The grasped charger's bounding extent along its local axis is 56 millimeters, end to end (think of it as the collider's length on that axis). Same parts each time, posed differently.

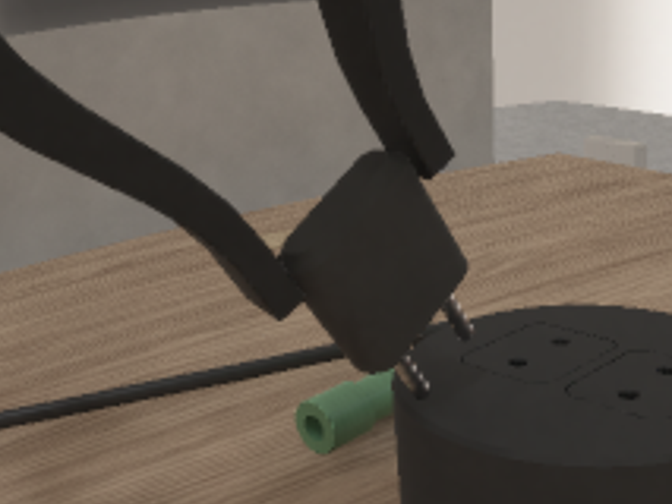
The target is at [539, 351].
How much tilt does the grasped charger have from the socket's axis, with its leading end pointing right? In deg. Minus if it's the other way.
21
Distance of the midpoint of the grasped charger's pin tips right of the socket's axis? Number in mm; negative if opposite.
-24.1
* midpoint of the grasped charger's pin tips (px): [446, 364]

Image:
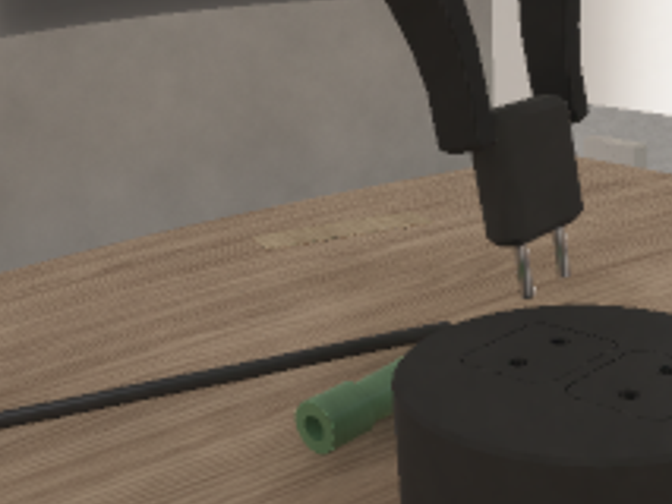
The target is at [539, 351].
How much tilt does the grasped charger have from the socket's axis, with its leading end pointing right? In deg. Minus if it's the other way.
9
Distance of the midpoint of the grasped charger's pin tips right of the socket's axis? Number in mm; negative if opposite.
2.1
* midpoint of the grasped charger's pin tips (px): [547, 286]
